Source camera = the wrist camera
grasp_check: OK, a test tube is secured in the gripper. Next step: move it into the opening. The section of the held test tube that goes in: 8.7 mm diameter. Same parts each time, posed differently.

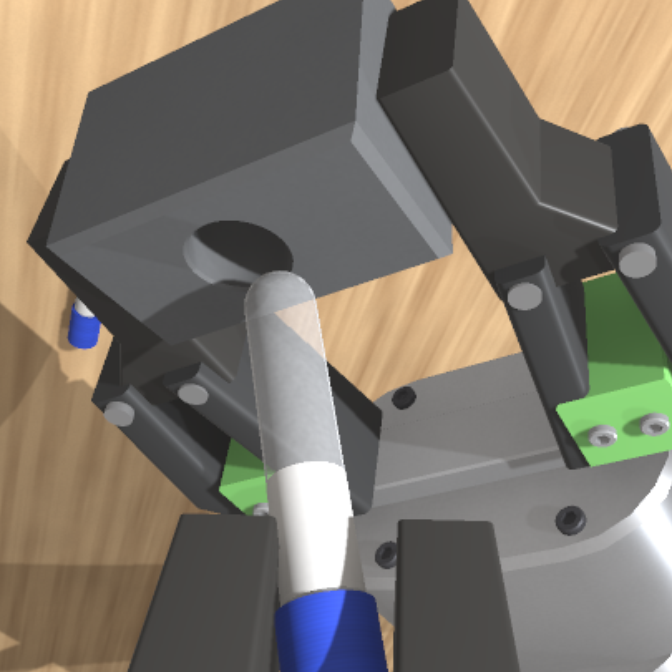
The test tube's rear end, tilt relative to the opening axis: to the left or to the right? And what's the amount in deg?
11° right
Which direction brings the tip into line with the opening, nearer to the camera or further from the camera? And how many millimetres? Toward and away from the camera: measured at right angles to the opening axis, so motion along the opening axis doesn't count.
1.1 mm nearer

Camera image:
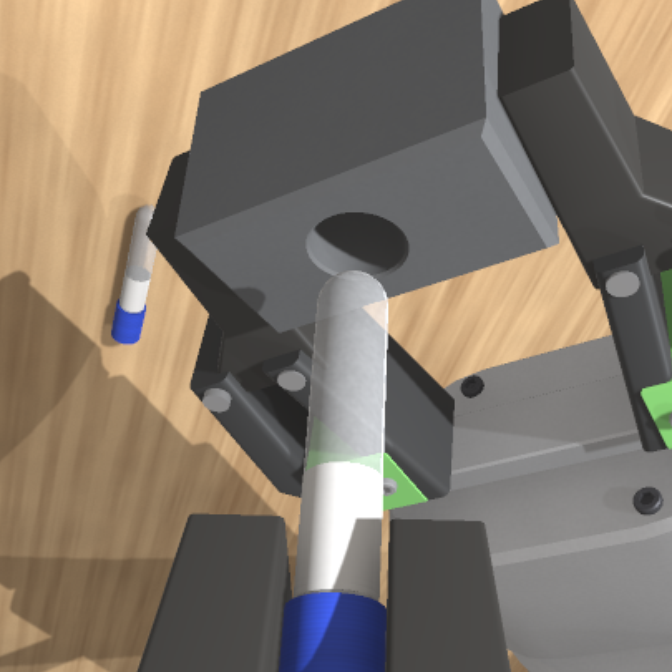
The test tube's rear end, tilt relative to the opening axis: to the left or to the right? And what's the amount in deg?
0°
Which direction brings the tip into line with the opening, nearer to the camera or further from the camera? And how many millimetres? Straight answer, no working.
1.7 mm further
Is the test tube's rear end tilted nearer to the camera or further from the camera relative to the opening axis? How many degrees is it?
0°

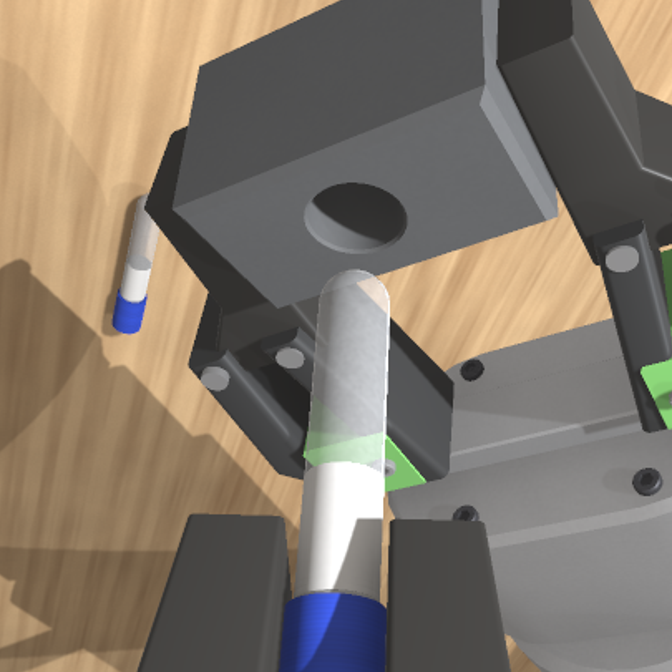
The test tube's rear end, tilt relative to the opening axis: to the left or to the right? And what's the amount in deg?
0°
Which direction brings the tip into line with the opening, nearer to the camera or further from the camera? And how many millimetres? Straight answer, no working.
0.3 mm nearer
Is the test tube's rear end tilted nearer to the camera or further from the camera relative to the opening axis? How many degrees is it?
0°

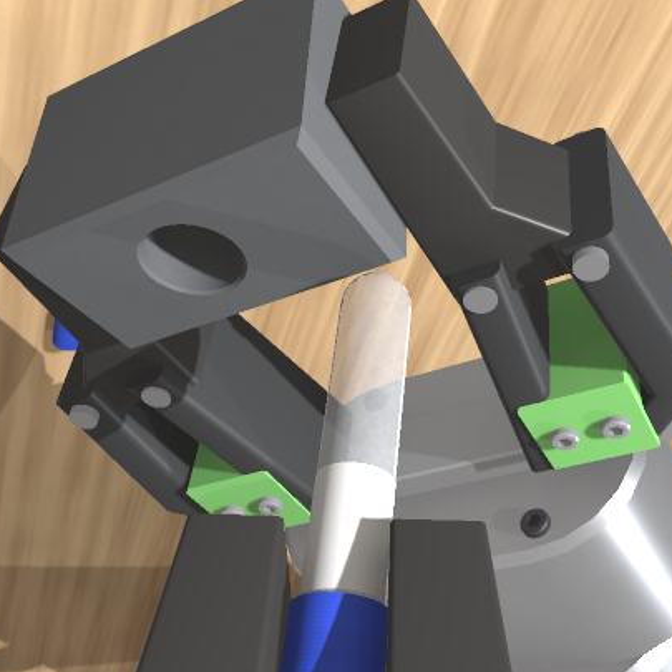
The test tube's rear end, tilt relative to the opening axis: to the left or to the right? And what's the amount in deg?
3° left

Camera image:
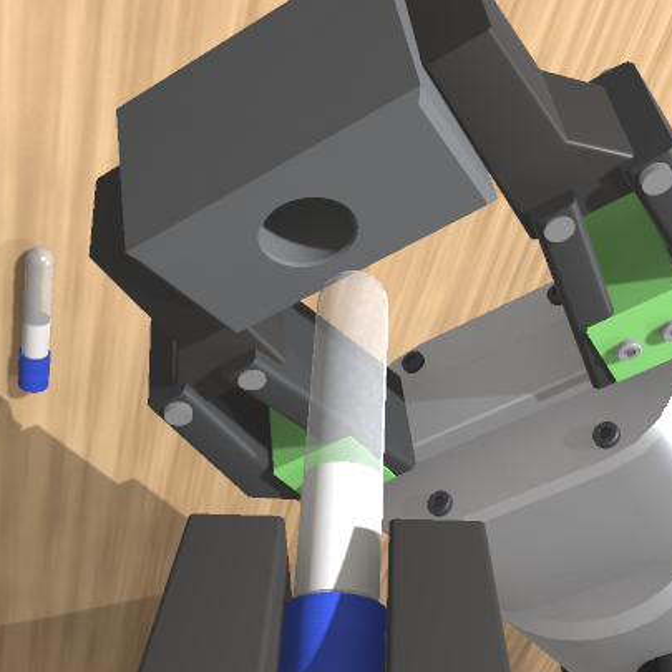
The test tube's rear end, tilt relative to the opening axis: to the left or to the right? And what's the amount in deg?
12° left
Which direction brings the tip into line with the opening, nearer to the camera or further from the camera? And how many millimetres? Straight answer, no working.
2.7 mm further

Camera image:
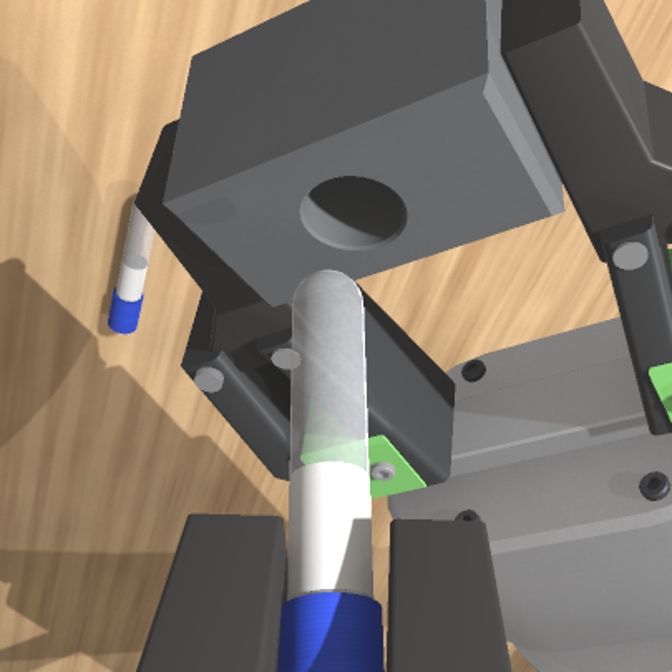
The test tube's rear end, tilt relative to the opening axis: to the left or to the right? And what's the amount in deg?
4° right
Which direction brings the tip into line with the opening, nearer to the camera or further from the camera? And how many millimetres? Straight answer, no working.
4.6 mm nearer
